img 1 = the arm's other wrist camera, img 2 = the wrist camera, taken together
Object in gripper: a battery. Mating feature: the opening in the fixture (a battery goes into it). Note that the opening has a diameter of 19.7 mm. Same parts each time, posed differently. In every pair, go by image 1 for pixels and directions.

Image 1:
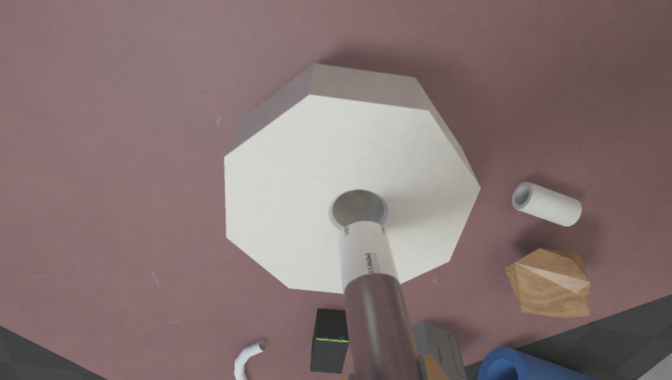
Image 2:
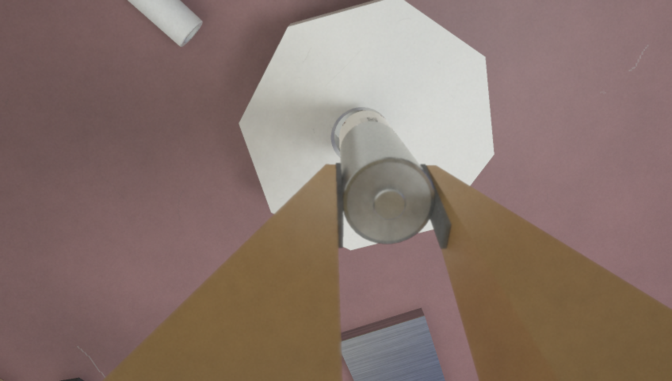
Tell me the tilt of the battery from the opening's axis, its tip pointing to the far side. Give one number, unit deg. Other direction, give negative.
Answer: -4
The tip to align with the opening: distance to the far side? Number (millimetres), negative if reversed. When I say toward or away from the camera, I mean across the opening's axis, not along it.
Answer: -3
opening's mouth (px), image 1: (358, 212)
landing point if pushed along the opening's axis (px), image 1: (360, 219)
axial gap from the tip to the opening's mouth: 11 mm

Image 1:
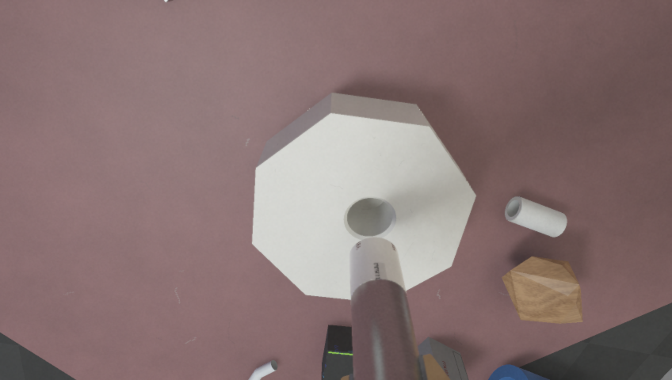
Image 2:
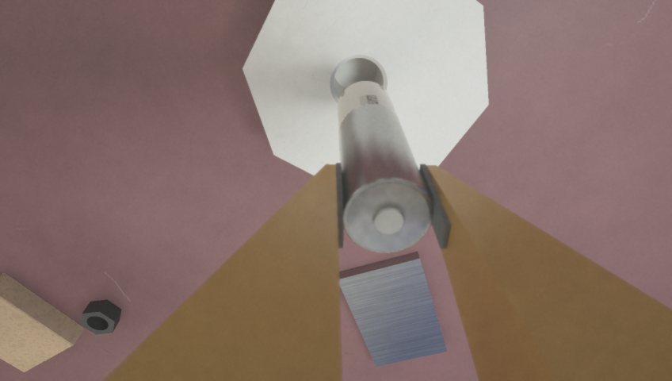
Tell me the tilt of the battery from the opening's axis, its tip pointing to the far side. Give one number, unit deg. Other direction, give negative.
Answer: 0
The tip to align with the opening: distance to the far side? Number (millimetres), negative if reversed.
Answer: 0
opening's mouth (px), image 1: (369, 219)
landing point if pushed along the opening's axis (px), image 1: (368, 219)
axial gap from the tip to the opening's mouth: 26 mm

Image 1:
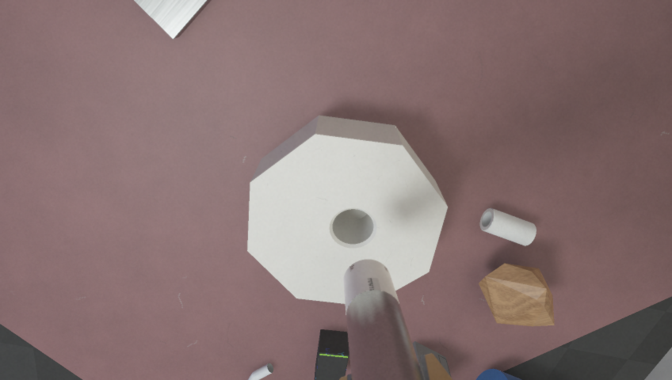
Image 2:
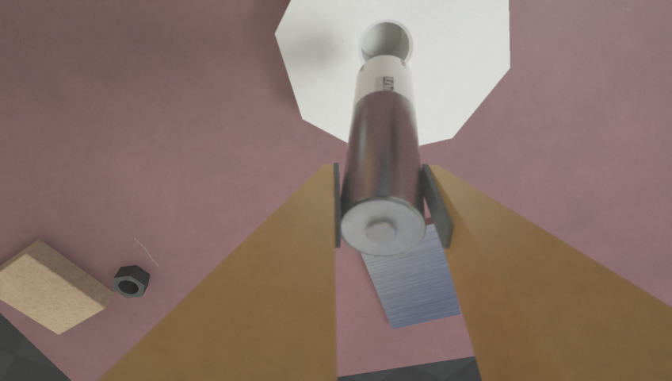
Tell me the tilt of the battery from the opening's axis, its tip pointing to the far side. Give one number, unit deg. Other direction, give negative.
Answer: 10
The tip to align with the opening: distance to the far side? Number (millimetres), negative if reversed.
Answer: 2
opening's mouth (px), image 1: (353, 228)
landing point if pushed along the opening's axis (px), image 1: (362, 224)
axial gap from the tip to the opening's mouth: 41 mm

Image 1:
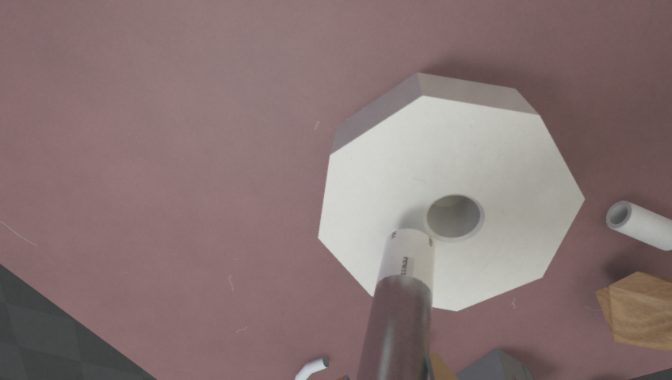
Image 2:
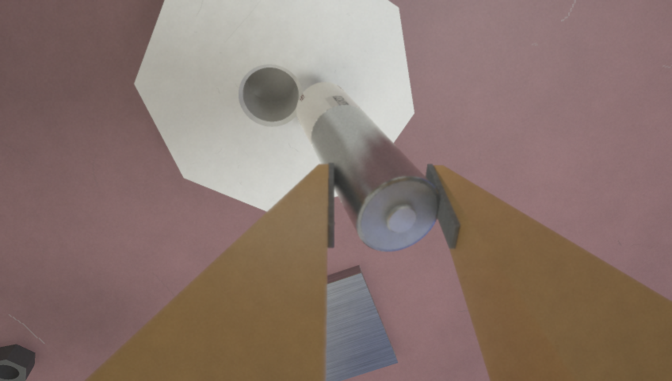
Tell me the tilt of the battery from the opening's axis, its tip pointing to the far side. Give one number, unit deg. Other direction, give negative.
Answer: -2
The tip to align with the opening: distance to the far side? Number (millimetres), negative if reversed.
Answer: -2
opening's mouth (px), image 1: (453, 219)
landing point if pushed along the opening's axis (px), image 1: (408, 229)
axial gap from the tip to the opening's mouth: 11 mm

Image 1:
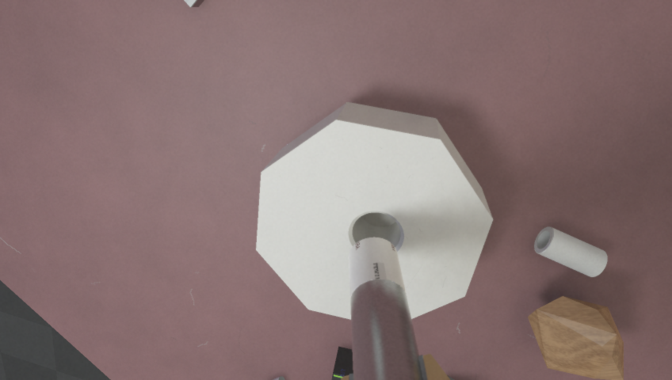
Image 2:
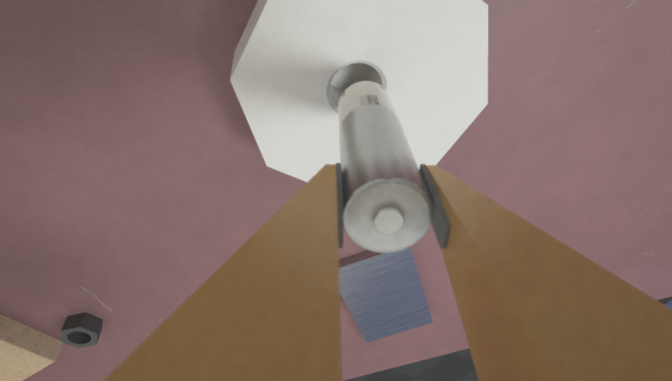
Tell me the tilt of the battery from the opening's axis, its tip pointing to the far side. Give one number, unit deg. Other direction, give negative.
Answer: -3
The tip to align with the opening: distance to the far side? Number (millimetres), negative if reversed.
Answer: 0
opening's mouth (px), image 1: (375, 235)
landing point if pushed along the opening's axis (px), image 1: (376, 236)
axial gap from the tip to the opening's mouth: 14 mm
